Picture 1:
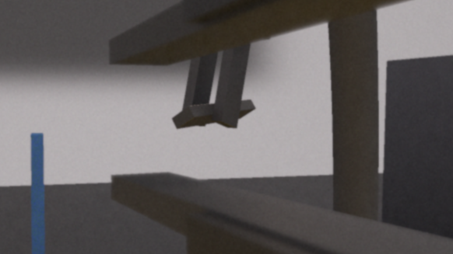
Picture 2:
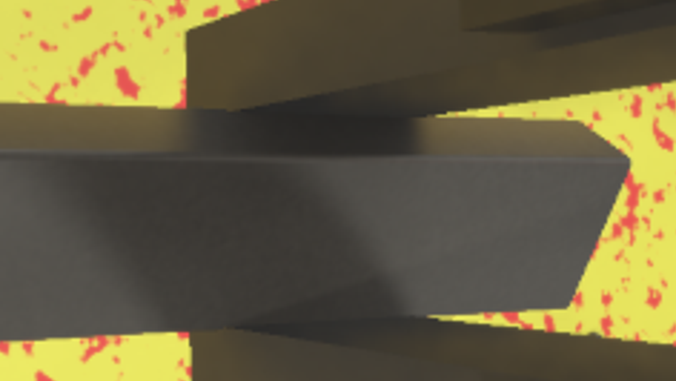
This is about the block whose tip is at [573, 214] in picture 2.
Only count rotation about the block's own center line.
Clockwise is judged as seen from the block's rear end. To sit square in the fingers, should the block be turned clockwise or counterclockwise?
Counterclockwise
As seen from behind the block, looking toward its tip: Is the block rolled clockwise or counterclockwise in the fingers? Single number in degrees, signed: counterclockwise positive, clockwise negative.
-31
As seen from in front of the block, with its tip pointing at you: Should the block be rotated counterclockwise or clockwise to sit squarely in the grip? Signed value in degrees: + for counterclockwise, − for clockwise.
-31
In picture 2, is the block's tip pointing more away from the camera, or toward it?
Away
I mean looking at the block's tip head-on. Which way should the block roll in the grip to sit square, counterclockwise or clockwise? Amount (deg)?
31° clockwise
